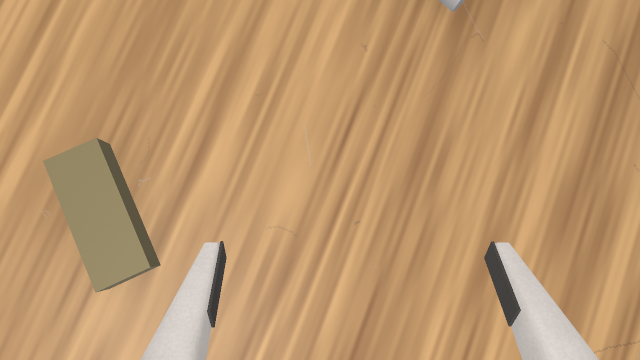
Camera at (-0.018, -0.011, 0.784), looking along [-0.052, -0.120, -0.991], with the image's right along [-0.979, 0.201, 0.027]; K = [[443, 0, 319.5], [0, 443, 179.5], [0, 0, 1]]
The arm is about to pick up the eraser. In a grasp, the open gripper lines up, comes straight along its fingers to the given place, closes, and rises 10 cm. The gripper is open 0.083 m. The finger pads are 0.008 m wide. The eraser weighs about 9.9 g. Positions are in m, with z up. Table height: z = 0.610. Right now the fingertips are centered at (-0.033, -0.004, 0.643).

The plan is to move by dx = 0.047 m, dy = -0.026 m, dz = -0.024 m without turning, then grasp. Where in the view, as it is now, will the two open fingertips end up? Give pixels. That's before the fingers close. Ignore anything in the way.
(97, 203) and (322, 204)

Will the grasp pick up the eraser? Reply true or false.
false

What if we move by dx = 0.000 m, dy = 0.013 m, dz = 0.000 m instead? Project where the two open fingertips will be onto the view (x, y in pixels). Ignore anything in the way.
(232, 290) and (497, 289)

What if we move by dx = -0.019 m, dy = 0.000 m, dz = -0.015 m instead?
(286, 237) and (521, 237)

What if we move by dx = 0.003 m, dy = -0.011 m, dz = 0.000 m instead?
(210, 216) and (471, 217)
